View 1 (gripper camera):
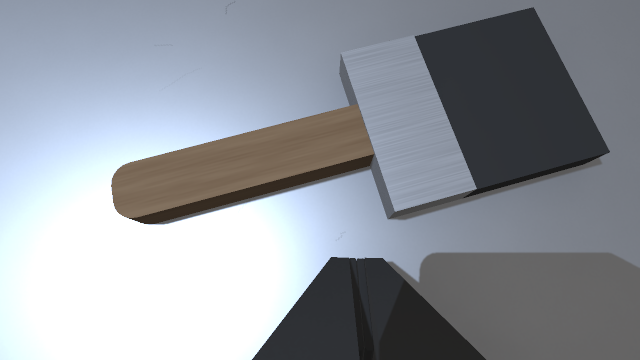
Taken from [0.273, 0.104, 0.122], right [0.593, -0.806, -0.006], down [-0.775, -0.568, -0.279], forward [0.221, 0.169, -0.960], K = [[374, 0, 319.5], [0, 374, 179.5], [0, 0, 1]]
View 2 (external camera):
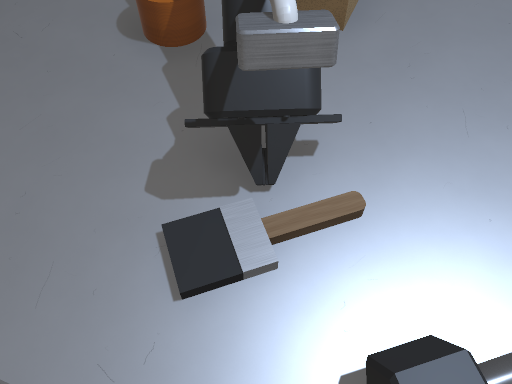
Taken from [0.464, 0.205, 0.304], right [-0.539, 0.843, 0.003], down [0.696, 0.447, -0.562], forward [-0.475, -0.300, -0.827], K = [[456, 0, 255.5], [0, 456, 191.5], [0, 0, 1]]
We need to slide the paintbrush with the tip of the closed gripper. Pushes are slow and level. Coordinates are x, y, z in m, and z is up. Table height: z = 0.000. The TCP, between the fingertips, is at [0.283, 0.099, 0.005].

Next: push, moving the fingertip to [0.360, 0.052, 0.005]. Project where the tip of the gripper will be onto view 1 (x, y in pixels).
[607, 162]

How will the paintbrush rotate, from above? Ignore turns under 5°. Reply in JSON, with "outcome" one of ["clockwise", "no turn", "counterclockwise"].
{"outcome": "no turn"}

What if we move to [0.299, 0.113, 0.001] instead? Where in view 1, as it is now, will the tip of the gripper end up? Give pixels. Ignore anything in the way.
[345, 204]

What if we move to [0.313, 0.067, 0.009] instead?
[501, 250]
